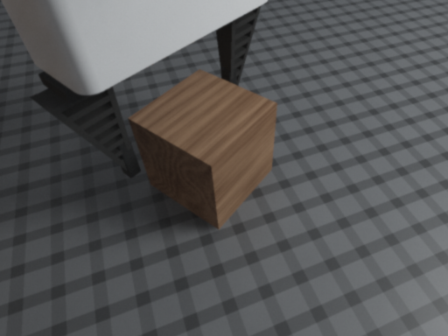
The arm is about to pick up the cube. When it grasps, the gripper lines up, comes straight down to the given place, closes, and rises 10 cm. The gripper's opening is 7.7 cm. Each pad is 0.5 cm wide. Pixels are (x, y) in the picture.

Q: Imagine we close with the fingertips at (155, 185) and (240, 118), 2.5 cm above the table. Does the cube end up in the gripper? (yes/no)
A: yes
